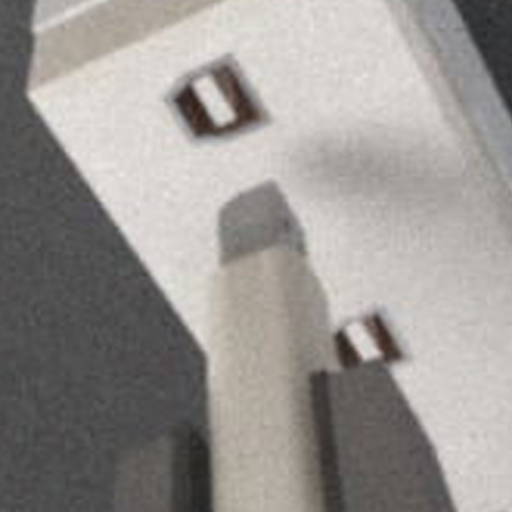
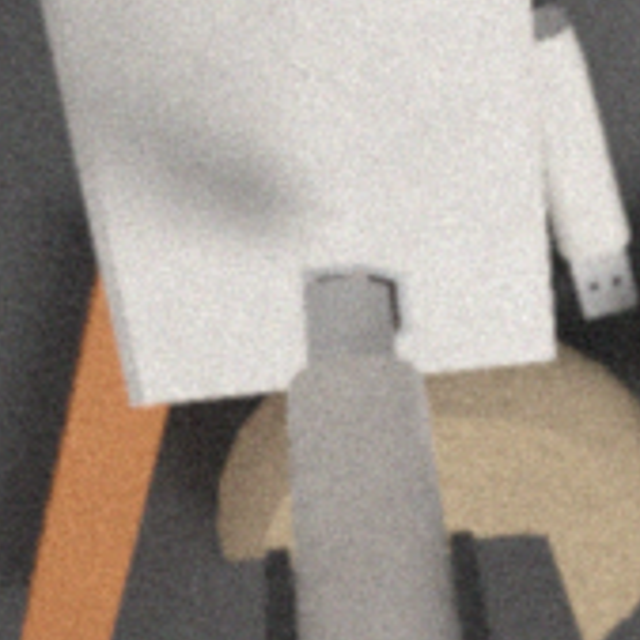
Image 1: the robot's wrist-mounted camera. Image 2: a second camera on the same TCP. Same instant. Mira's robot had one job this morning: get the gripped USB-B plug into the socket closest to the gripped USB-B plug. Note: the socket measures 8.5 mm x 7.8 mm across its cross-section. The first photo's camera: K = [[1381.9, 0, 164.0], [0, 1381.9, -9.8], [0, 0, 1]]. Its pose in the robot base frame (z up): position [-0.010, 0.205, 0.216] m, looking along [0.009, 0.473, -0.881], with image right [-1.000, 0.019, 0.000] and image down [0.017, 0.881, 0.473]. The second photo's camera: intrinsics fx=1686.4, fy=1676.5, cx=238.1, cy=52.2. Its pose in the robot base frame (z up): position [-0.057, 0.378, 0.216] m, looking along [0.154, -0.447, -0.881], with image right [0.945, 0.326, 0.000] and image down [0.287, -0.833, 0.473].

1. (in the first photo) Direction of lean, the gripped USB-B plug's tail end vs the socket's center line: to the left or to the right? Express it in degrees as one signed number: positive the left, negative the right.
0

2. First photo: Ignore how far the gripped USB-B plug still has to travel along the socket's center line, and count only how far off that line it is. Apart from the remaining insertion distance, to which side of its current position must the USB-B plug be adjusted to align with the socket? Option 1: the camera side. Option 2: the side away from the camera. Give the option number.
1

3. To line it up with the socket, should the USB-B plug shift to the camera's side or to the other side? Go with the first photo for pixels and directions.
the camera's side
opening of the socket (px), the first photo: [214, 104]
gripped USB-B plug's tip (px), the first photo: [258, 216]
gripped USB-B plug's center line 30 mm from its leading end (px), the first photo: [278, 427]
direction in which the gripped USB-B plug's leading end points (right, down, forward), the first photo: [0.00, -0.47, 0.88]
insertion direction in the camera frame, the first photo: [0.00, -0.47, 0.88]
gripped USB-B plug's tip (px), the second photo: [348, 313]
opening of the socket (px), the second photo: [358, 308]
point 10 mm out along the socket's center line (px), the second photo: [365, 375]
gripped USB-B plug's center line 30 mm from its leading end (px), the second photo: [372, 566]
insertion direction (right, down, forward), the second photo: [0.00, -0.47, 0.88]
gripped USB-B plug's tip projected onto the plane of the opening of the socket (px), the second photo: [341, 239]
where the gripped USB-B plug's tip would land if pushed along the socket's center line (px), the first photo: [252, 155]

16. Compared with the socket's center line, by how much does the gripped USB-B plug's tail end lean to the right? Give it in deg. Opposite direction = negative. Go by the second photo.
0
